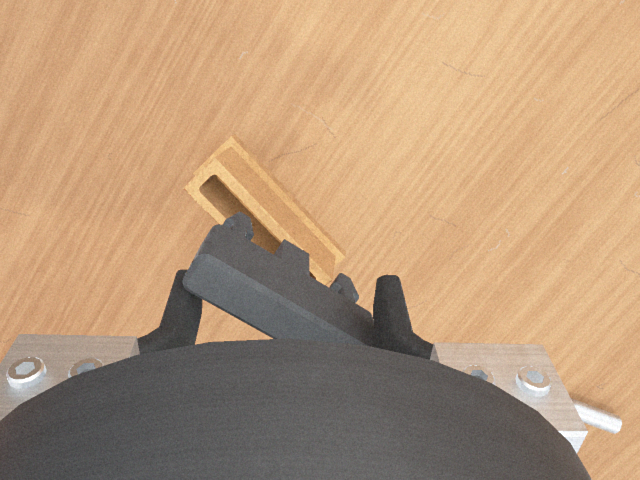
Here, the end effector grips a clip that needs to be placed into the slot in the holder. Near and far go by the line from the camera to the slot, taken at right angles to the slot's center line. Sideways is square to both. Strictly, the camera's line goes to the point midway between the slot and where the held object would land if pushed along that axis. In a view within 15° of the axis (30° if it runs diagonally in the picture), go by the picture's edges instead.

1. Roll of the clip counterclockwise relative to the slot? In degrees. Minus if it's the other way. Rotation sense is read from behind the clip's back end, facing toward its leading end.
14
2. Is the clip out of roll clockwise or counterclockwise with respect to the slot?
counterclockwise
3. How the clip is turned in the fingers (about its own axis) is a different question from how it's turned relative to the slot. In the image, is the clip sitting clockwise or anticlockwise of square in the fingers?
clockwise
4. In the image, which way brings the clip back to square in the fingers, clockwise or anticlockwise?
anticlockwise
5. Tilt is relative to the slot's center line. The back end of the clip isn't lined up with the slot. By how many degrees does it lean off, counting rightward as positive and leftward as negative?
+6°
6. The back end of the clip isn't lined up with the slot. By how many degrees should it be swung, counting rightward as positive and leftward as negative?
-6°
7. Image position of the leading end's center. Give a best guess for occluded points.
(290, 254)
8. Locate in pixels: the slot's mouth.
(258, 235)
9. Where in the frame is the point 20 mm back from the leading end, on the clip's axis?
(288, 287)
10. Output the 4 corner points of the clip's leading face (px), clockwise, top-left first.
(238, 210), (352, 279), (340, 295), (227, 228)
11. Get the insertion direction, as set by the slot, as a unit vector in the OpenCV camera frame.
[0.07, -0.31, 0.95]
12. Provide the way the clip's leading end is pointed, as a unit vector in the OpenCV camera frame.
[-0.02, -0.34, 0.94]
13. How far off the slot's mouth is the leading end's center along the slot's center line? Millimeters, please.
4 mm
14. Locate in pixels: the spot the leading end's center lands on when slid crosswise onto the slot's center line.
(255, 240)
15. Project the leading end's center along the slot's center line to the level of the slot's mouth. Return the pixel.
(292, 249)
